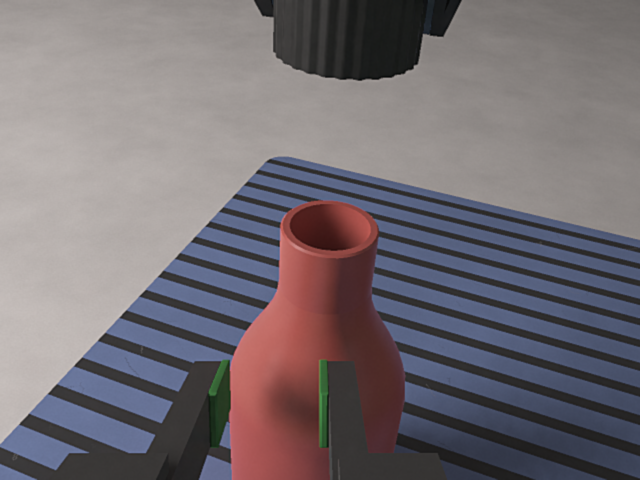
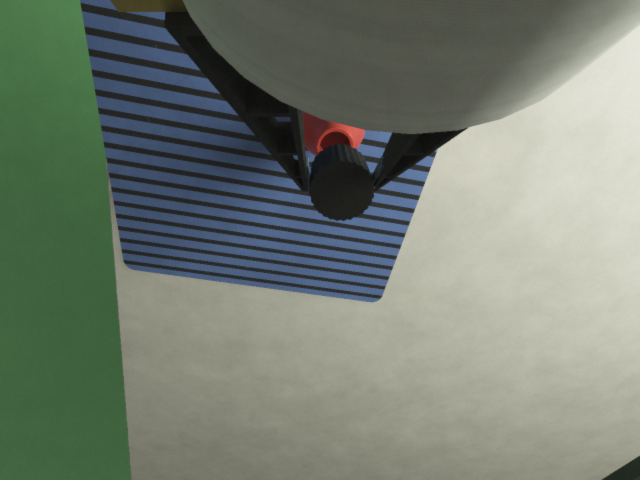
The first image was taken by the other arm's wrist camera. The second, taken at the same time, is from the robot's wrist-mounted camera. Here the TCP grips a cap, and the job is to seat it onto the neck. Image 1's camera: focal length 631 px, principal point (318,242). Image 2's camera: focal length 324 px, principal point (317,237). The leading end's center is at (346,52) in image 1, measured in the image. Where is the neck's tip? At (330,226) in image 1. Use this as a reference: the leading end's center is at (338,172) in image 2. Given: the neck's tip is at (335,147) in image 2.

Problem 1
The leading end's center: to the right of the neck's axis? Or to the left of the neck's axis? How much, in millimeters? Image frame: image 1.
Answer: 0.3 mm right
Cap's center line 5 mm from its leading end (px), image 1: (348,27)
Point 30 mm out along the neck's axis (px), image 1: (339,115)
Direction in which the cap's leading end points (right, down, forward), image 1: [-0.06, 0.80, 0.59]
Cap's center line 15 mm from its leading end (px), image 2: (340,182)
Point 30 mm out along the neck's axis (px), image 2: (337,162)
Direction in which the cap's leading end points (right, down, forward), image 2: [0.00, -0.53, 0.85]
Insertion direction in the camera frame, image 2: [0.00, -0.53, 0.85]
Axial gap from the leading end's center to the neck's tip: 44.1 mm
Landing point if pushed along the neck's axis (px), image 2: (334,147)
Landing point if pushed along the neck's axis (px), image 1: (331,225)
